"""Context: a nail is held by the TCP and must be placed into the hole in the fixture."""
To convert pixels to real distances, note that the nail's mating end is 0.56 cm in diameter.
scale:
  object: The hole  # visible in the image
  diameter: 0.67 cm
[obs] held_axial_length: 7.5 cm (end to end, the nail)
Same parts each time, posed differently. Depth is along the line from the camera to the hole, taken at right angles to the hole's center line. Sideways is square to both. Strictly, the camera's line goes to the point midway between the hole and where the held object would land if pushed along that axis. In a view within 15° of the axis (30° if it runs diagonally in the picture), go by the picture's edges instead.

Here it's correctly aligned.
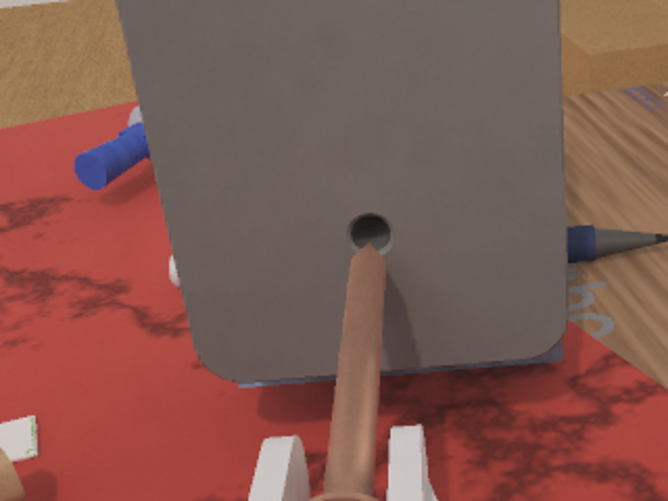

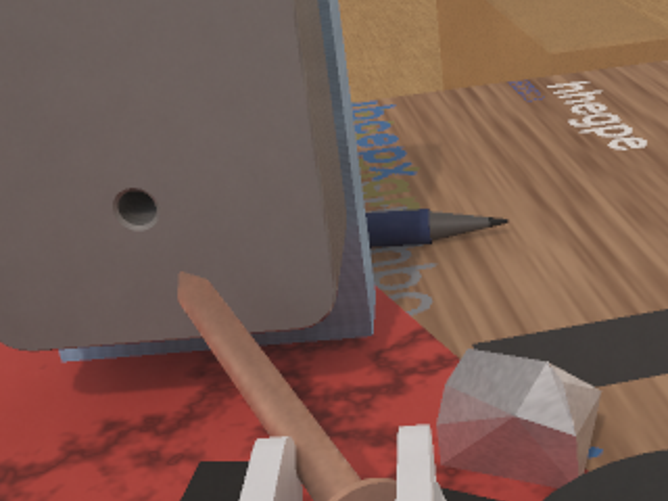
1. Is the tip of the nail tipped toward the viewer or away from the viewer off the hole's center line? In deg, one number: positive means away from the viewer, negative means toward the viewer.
+15
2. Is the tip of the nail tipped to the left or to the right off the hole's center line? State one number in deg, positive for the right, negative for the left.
-21
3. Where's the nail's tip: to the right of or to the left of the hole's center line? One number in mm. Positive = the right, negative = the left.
+11.2
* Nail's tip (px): (181, 273)
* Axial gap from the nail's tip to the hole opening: 23.3 mm

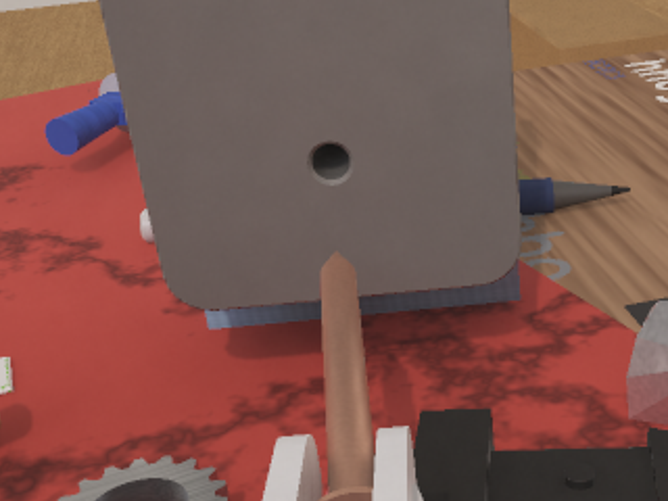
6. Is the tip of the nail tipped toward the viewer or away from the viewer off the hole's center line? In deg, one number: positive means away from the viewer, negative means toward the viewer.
+2
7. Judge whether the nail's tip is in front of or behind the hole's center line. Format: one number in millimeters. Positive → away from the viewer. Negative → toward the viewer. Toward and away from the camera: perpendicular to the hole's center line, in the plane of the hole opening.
+8.7
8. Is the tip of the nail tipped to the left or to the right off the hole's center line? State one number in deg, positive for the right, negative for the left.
-4
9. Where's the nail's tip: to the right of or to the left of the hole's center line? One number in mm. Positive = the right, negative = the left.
+2.6
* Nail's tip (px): (336, 253)
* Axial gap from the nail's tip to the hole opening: 18.7 mm

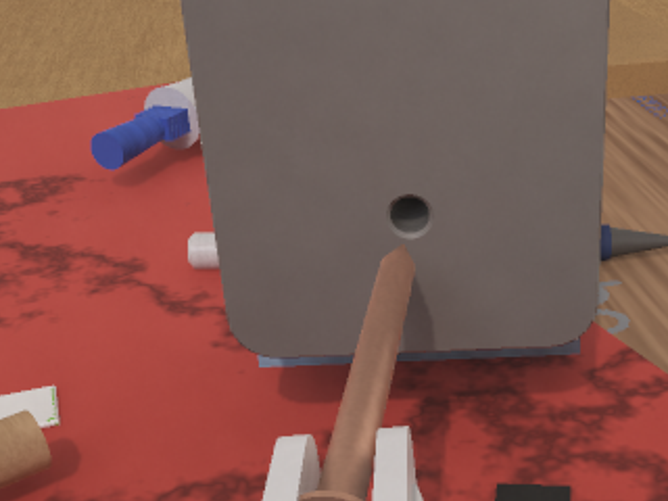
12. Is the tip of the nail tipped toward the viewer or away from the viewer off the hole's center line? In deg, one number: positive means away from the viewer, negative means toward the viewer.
0
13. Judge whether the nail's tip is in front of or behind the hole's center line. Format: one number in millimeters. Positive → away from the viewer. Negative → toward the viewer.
+2.1
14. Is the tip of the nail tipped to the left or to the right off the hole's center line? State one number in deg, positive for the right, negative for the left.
+5
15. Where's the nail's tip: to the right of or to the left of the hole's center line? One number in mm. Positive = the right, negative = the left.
-1.1
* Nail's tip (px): (402, 246)
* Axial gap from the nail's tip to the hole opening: 7.7 mm

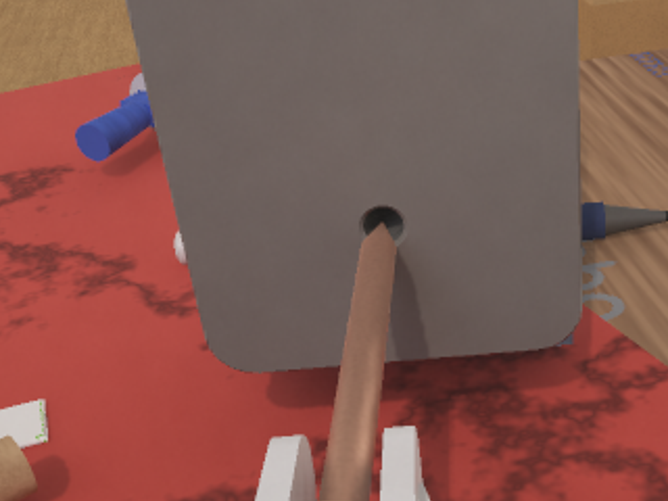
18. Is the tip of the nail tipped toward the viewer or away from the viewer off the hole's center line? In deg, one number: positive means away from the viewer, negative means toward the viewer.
-1
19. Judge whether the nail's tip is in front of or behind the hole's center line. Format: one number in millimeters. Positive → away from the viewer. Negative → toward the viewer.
-1.6
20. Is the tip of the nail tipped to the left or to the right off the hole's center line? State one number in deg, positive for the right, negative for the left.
+2
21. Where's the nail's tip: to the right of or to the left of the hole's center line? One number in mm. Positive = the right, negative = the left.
-0.3
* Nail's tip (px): (382, 224)
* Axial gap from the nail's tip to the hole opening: 2.1 mm

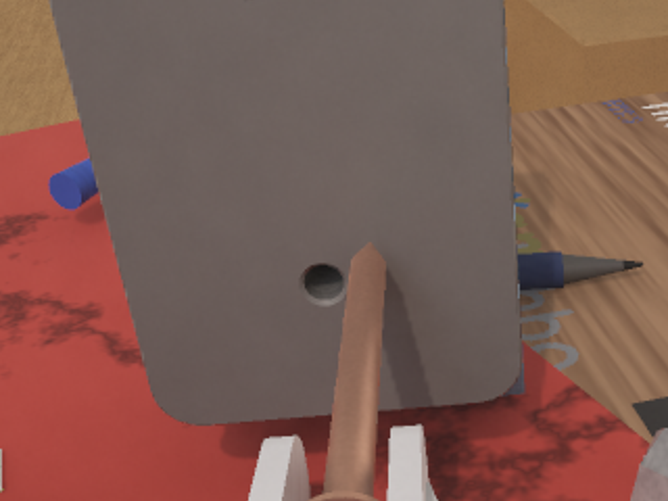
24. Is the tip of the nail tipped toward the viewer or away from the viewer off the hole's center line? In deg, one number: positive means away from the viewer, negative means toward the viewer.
+1
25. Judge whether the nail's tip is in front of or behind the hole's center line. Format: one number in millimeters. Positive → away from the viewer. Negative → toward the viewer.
-9.4
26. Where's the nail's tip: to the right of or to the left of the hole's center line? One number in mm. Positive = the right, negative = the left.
+6.8
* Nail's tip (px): (370, 244)
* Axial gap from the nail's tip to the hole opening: 1.4 mm

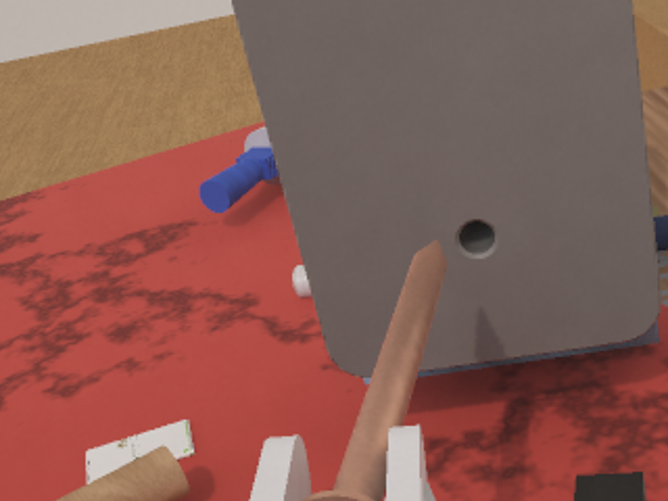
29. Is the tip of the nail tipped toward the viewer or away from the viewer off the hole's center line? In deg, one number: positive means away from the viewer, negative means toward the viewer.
0
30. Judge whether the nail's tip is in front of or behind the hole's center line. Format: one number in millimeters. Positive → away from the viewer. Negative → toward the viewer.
-9.4
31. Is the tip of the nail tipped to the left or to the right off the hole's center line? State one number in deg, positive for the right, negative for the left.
+6
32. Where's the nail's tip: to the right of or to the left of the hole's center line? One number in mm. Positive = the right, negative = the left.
-7.1
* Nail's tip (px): (436, 241)
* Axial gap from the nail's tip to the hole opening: 22.2 mm

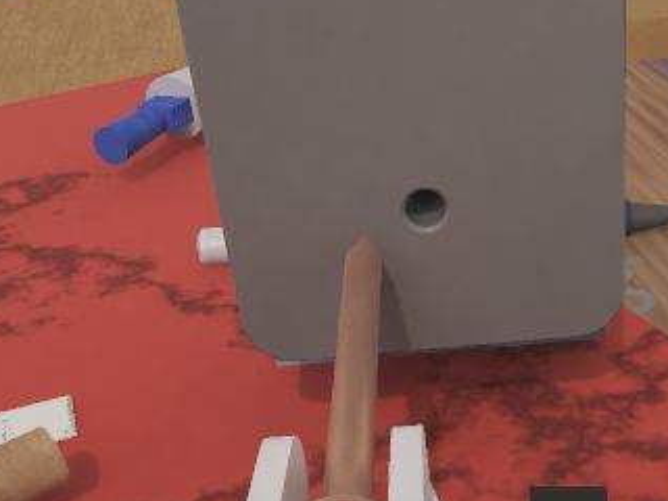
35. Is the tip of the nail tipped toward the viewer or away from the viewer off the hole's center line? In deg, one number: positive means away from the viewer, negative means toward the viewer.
0
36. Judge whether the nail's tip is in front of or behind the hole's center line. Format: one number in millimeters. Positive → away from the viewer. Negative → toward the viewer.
+4.5
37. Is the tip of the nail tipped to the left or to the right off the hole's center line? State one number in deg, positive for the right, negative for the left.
0
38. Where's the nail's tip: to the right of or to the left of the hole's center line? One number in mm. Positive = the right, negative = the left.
-10.0
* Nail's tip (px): (364, 237)
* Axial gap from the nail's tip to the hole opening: 1.0 mm
